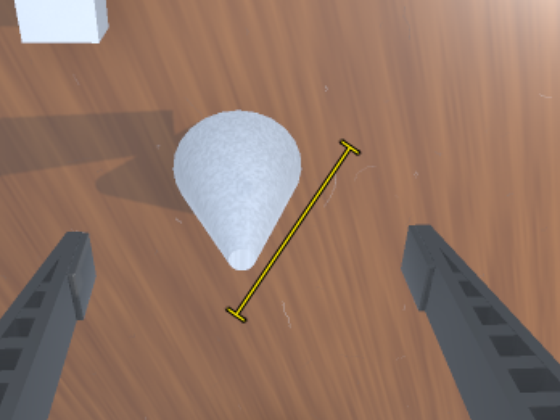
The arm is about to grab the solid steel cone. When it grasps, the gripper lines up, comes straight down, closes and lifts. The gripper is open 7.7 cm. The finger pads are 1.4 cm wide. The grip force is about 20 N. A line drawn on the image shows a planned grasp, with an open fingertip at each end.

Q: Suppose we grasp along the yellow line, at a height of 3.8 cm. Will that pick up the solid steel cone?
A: No
